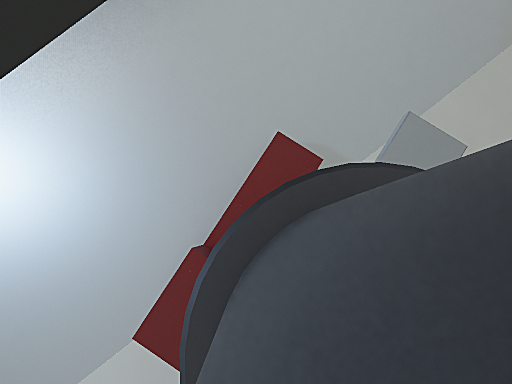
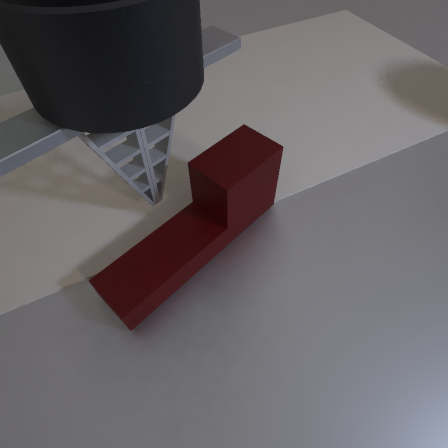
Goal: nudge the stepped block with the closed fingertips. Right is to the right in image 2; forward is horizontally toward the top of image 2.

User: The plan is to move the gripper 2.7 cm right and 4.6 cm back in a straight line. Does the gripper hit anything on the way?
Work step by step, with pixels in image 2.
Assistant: Path of the gripper's tip: (152, 199) to (191, 262)
Height above the table: 1.5 cm to 1.5 cm
After 1.9 cm, a finger hits the stepped block at (166, 223).
Answer: Yes.
